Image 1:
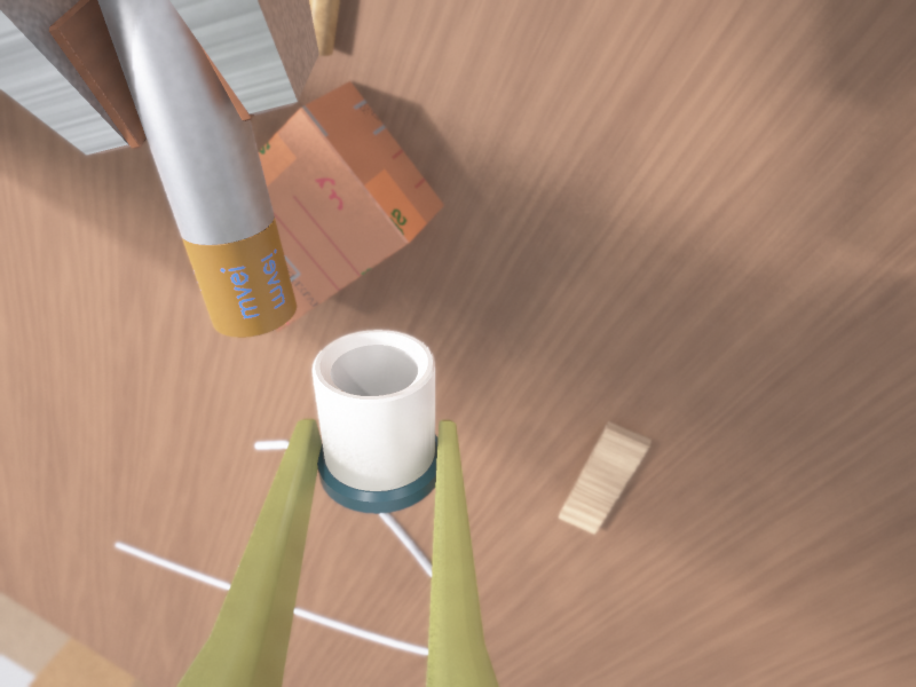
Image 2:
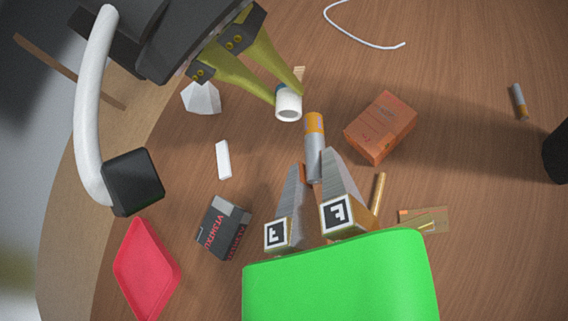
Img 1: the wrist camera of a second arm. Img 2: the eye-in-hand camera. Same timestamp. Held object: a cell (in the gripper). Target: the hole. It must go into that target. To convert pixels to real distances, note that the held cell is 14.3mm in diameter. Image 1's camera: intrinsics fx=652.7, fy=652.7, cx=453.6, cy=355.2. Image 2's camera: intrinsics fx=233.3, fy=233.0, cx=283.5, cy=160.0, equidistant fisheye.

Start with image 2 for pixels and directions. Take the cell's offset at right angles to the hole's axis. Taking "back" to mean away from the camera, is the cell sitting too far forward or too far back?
too far forward

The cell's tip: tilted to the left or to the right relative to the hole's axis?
left

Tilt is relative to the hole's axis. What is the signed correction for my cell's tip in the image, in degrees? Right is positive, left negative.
3°

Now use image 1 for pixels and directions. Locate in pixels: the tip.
[255, 314]

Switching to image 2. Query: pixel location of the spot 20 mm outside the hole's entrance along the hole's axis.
[287, 138]

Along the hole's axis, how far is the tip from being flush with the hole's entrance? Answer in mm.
6 mm

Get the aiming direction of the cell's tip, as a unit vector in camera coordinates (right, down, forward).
[0.00, -0.92, 0.38]

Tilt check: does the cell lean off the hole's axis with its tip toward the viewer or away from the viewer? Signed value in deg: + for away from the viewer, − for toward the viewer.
4

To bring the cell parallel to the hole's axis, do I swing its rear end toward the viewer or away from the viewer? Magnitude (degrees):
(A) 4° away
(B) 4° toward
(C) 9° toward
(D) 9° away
A

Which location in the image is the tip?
[312, 117]

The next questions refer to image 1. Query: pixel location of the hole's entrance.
[374, 362]

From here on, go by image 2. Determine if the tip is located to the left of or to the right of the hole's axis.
right

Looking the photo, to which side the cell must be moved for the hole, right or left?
Left

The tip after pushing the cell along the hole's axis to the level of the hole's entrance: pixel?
[312, 109]

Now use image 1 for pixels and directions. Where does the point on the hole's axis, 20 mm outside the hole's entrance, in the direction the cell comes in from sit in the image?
[367, 257]

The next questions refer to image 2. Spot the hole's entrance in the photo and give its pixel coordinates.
[288, 115]

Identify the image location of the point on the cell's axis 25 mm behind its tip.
[314, 147]

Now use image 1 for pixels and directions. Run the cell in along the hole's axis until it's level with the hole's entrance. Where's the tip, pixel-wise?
[261, 344]
